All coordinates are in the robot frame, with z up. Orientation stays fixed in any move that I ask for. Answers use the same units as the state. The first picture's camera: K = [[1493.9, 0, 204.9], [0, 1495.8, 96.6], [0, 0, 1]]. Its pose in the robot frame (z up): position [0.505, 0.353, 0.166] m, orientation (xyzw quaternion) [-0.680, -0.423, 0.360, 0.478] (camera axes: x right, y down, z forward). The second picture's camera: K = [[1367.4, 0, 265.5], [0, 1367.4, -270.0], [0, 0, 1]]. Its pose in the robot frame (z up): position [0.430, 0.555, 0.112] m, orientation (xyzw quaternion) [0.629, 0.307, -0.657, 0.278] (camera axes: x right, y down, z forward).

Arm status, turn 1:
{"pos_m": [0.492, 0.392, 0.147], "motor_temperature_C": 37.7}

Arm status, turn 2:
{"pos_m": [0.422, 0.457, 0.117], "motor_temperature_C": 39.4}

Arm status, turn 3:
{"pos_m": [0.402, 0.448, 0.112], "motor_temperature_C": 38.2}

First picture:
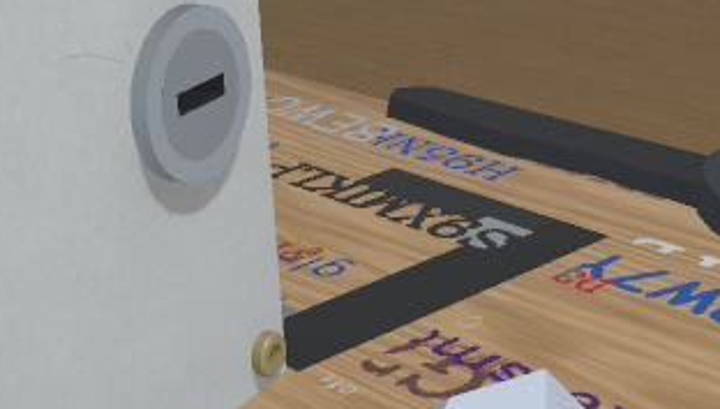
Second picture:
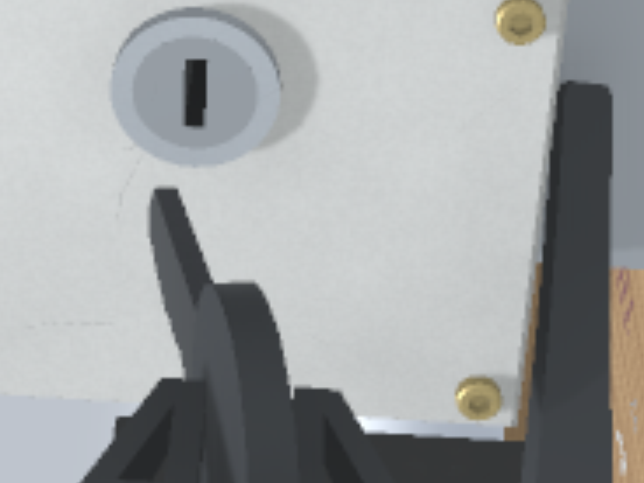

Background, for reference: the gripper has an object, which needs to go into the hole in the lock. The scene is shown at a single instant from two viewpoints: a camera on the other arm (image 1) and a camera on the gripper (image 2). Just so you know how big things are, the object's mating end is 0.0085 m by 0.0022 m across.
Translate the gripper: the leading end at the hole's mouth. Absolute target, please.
[0.382, 0.435, 0.110]
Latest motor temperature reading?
38.2 C
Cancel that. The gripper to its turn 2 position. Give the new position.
[0.422, 0.457, 0.117]
